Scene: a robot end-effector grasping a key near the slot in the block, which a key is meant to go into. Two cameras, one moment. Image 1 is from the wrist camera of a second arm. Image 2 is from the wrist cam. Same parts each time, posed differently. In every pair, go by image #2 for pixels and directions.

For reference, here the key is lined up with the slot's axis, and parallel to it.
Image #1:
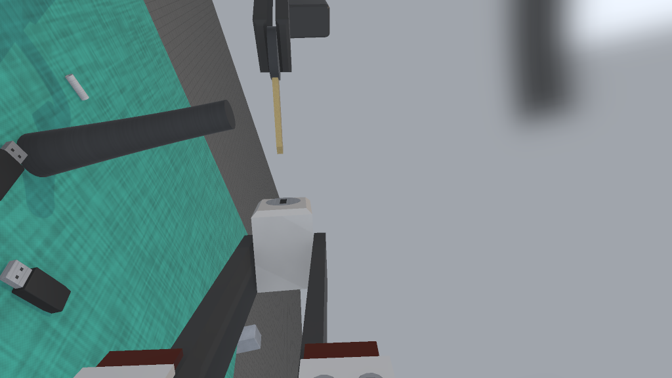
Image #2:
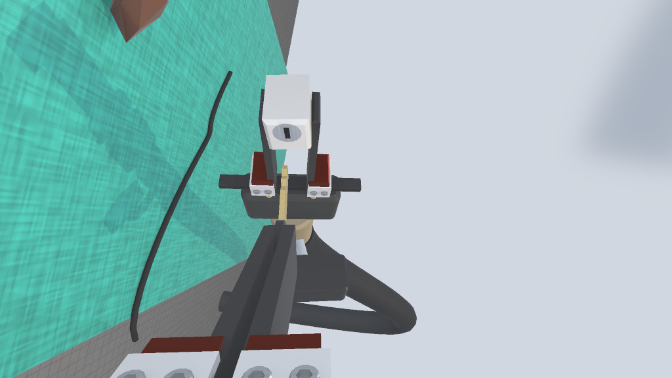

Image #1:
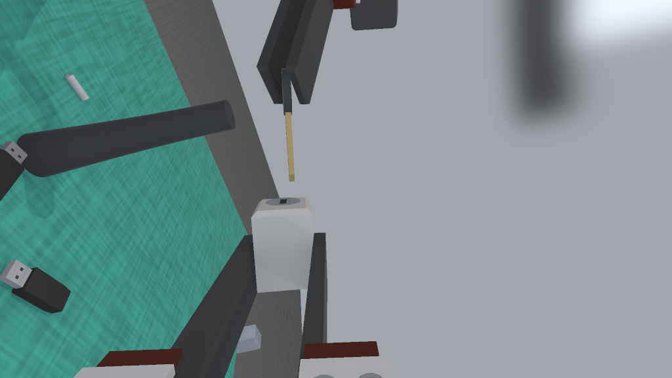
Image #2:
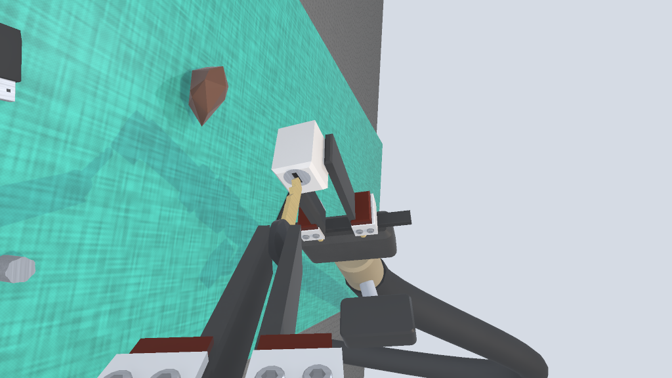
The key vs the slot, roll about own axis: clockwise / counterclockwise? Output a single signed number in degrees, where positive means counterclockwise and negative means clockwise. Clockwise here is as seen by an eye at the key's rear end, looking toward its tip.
3.5

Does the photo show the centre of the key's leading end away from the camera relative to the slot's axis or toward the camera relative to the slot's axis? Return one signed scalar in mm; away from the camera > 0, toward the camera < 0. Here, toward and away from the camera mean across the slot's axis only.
-7.8

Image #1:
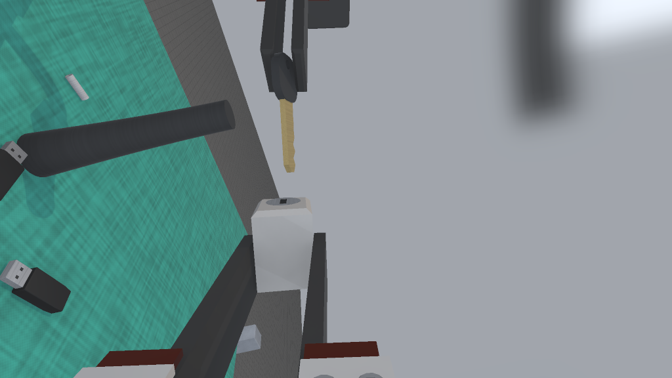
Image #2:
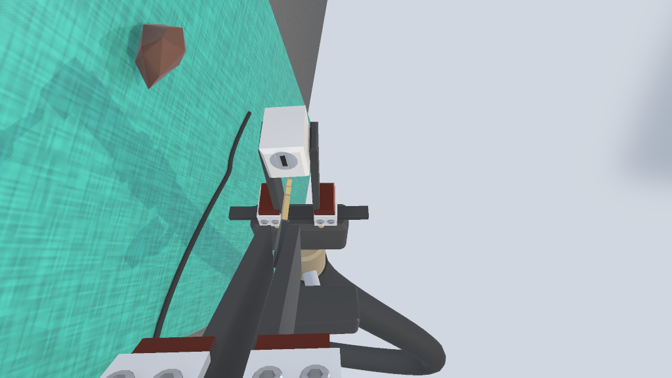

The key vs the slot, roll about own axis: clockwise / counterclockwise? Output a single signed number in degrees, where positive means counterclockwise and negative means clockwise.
-20.4

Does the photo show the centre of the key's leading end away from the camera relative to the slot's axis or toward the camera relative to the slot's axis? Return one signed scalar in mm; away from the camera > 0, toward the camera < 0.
-1.0

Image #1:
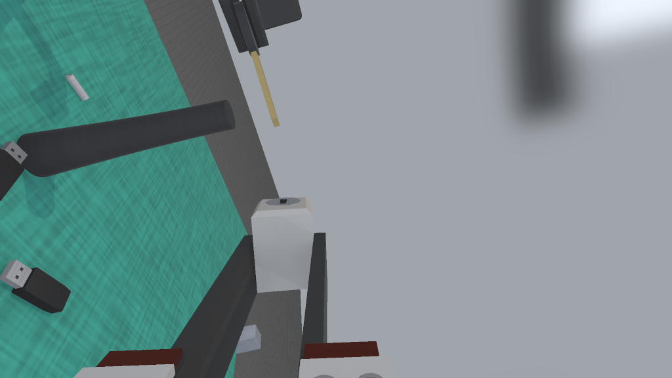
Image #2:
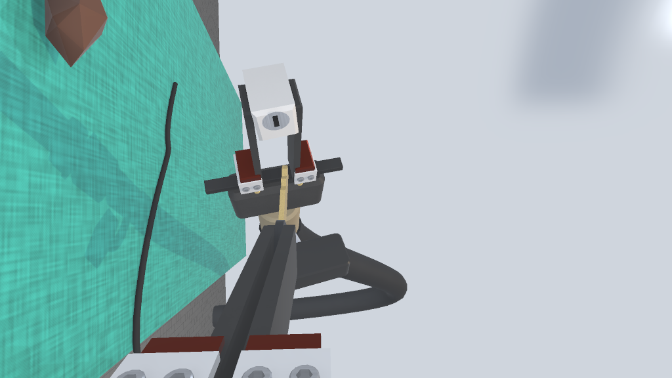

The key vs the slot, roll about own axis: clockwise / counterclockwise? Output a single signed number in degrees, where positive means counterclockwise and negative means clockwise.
0.0

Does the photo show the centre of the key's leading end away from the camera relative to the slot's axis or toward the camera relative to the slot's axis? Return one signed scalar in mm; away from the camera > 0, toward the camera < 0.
-3.7

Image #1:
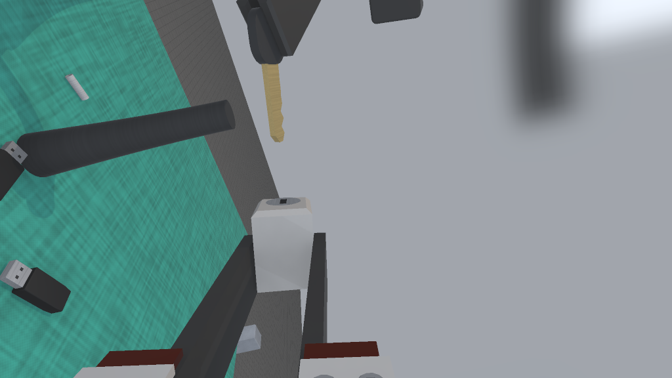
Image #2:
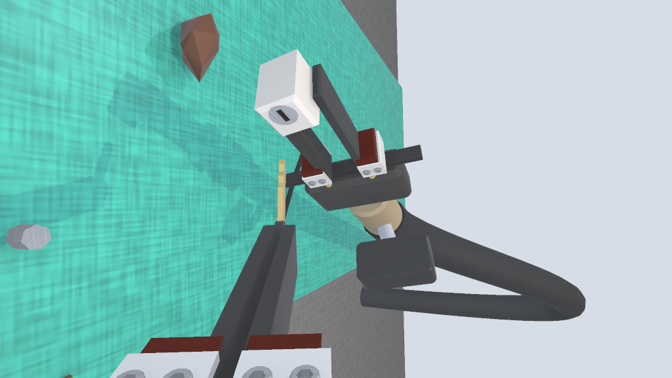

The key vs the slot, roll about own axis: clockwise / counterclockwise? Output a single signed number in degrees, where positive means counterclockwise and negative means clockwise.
-26.6

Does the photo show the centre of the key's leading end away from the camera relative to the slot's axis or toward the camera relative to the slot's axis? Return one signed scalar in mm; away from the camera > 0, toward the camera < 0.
1.5

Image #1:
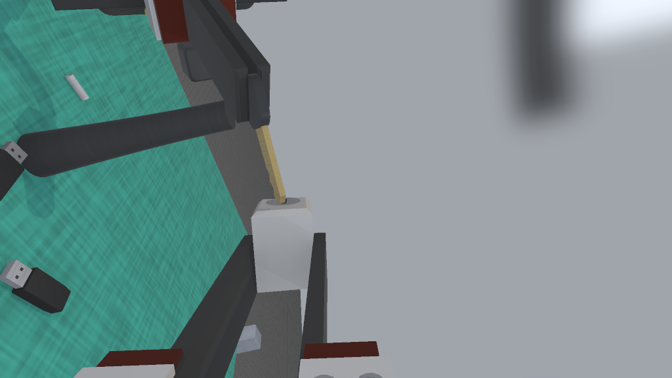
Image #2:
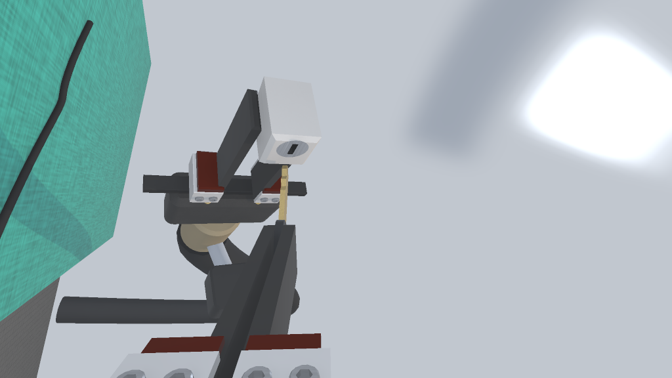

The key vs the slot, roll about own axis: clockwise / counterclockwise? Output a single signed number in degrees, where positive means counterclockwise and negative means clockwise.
22.6

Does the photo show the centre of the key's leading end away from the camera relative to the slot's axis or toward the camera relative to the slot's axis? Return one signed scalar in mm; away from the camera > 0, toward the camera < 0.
11.3
